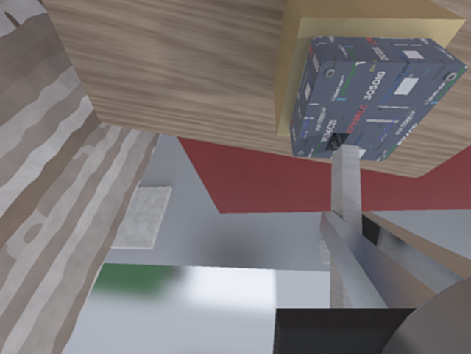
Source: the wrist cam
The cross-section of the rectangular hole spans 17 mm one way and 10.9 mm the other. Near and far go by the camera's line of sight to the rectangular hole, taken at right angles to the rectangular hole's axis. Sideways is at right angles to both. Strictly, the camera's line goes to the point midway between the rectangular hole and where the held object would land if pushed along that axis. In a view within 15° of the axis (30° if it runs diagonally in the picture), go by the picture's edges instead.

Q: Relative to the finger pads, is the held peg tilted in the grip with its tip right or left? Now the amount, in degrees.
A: 10° right
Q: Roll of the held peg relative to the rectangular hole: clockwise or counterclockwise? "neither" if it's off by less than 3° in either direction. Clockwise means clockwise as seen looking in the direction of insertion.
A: neither
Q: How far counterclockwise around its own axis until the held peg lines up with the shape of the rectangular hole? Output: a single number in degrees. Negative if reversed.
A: 0
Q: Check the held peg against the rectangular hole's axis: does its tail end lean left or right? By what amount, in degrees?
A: 14° left
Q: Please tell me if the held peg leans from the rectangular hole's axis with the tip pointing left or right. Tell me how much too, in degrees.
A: 14° right
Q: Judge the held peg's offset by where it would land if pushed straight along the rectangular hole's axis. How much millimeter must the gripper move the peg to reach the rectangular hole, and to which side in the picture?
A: 3 mm to the left
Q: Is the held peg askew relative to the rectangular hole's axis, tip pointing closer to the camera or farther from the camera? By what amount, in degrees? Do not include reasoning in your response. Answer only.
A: 11° closer
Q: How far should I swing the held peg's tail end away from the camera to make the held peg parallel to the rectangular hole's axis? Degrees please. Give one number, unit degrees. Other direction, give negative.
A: -11
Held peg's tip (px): [344, 150]
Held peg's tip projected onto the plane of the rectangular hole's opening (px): [341, 141]
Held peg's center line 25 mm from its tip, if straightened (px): [355, 180]
